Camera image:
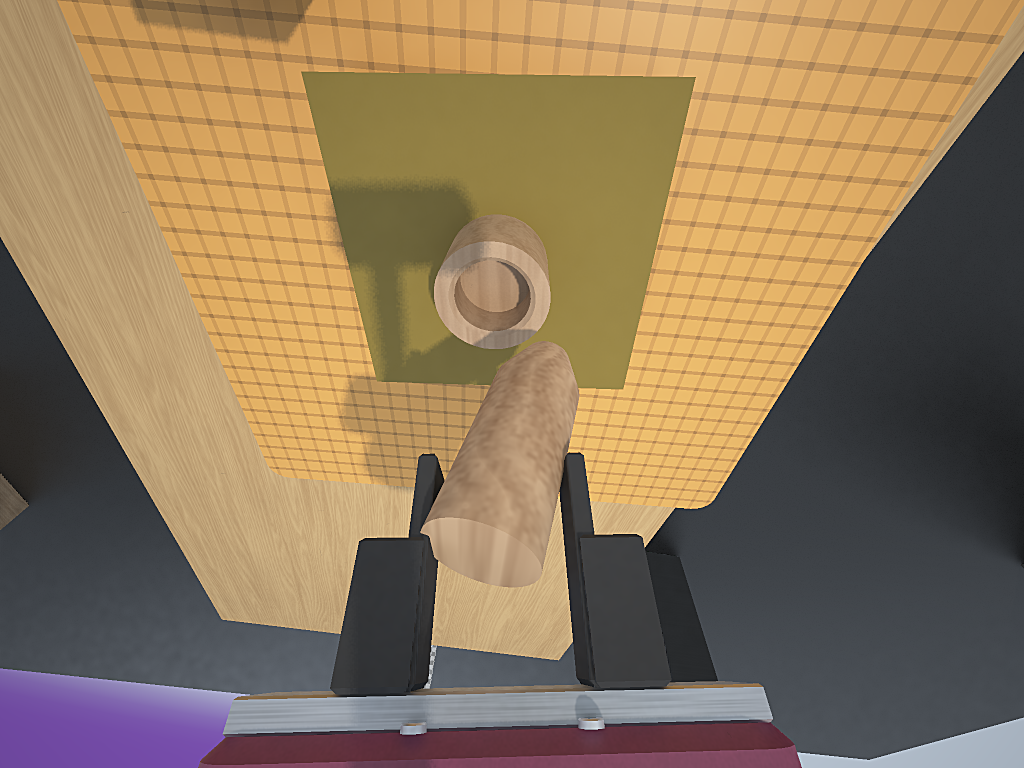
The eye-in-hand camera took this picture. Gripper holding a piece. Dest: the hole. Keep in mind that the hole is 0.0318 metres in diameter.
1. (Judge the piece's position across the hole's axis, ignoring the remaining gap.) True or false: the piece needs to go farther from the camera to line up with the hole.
False

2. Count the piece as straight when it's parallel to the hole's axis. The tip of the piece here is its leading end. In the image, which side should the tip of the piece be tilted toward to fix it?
Left

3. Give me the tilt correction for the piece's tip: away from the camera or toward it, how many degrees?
Away from the camera, 3°

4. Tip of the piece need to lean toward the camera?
No

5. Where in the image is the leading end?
(546, 360)

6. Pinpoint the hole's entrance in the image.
(492, 300)

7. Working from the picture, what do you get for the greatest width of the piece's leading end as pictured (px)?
46 px

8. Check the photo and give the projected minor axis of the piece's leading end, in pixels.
36 px

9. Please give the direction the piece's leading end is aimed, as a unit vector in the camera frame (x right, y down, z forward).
[0.27, -0.62, 0.74]

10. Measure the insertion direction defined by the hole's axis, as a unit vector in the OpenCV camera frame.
[0.04, -0.60, 0.80]

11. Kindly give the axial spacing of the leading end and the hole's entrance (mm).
21.5 mm

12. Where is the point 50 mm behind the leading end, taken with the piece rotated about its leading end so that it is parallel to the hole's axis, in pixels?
(551, 459)

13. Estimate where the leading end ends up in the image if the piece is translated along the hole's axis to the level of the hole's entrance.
(544, 332)

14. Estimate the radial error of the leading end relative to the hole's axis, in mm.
26.7 mm
